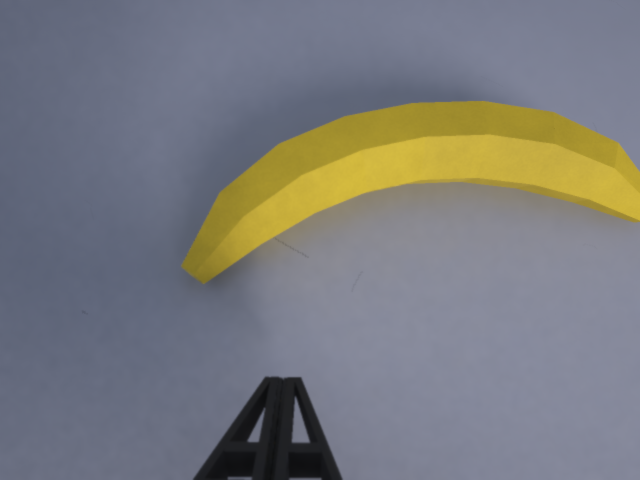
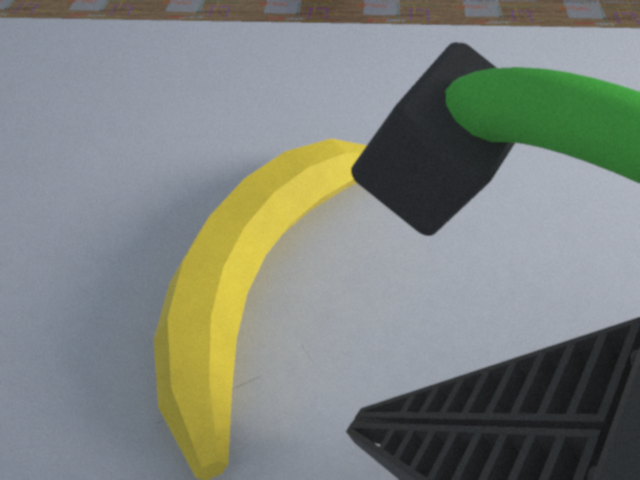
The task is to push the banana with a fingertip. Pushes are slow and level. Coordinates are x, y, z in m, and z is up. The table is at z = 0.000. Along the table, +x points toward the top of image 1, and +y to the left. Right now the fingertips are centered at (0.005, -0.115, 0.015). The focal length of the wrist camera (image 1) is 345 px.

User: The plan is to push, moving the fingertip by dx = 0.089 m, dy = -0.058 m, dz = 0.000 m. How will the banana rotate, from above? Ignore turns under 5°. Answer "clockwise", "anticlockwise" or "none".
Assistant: none
